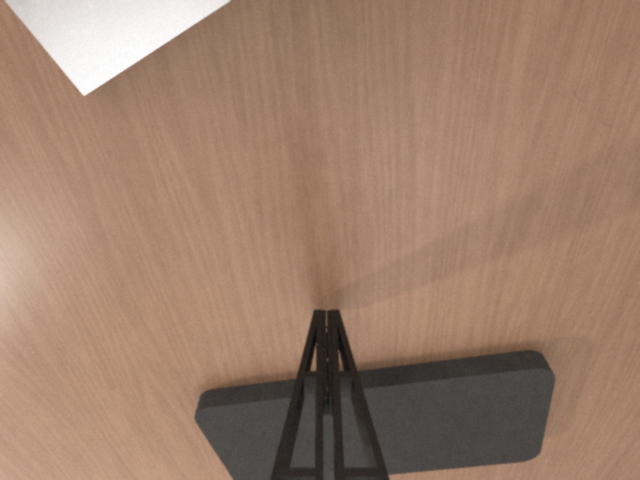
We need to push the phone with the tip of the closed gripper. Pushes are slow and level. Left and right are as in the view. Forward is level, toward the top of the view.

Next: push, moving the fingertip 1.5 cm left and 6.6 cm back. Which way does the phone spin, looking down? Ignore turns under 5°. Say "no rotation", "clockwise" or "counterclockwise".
counterclockwise

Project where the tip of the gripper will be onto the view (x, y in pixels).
(294, 416)

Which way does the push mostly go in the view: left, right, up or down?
down

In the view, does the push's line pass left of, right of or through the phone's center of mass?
Left of it
